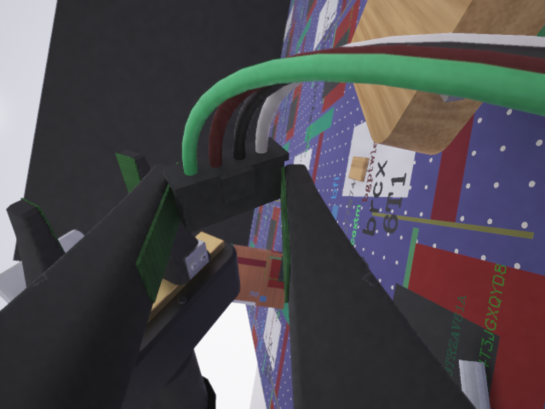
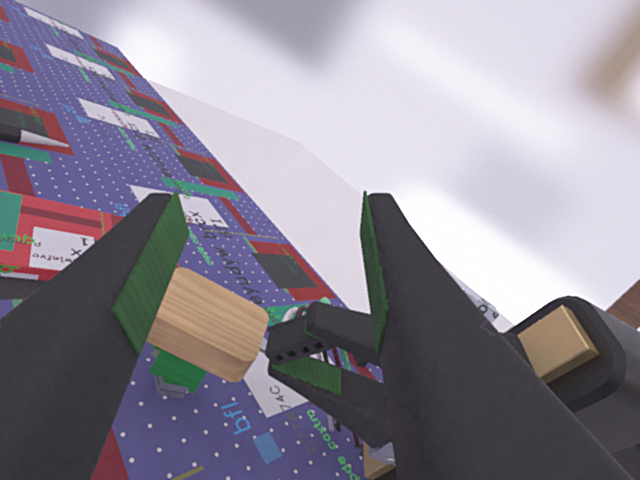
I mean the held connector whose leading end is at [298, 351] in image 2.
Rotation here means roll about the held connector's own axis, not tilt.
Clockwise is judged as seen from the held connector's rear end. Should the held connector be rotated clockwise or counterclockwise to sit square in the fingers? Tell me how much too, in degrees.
31° clockwise
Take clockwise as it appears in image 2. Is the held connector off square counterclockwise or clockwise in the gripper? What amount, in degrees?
31° clockwise
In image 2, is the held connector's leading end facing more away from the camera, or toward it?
toward
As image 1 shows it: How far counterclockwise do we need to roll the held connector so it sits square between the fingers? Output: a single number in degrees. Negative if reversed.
-31
